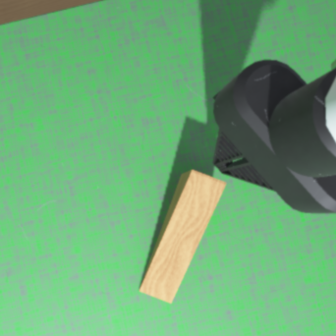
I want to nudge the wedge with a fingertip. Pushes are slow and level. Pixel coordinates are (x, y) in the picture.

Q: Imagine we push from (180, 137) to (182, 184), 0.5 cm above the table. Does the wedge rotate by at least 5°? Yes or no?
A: No
